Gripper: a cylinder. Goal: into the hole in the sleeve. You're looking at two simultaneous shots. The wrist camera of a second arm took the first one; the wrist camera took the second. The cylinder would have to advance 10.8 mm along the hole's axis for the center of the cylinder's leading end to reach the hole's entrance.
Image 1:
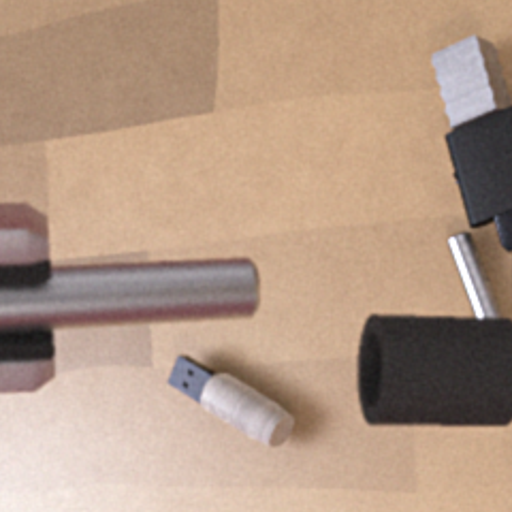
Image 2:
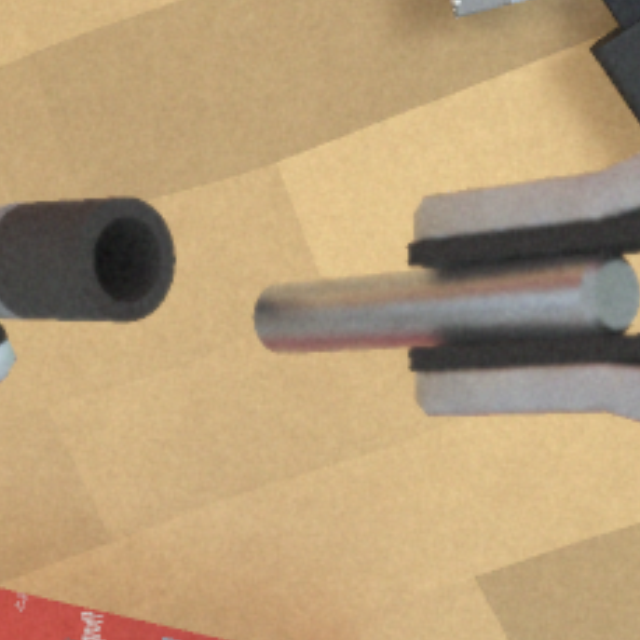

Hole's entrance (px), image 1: (371, 369)
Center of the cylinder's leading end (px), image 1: (254, 287)
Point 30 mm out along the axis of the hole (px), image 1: (61, 364)
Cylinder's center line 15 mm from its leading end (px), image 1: (103, 295)
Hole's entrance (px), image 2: (127, 259)
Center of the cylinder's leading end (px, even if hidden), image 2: (276, 318)
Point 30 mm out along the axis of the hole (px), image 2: (373, 255)
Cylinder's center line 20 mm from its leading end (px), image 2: (438, 307)
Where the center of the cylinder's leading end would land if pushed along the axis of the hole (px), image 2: (195, 317)
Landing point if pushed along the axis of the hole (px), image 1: (359, 290)

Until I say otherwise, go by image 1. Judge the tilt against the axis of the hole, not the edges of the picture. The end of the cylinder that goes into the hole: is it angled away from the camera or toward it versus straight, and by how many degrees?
Away from the camera, 2°

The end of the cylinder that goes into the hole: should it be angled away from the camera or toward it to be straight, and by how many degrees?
Toward the camera, 2°

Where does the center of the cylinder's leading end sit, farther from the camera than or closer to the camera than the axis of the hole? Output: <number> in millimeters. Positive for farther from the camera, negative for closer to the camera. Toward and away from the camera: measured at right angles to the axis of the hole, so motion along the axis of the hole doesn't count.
5

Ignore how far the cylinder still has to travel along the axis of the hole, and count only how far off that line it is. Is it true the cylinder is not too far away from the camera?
No

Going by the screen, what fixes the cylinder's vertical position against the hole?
Bring it lower

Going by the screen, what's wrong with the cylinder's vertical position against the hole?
It's high

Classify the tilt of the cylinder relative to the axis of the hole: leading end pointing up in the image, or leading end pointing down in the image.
Up

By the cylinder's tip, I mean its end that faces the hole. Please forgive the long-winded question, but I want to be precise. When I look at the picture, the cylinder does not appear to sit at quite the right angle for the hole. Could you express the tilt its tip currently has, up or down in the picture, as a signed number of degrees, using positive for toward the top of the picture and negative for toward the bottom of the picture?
+5°

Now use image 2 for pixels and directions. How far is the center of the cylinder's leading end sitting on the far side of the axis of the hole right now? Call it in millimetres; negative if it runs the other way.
8

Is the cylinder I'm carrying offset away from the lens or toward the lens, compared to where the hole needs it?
It's offset away from the lens.
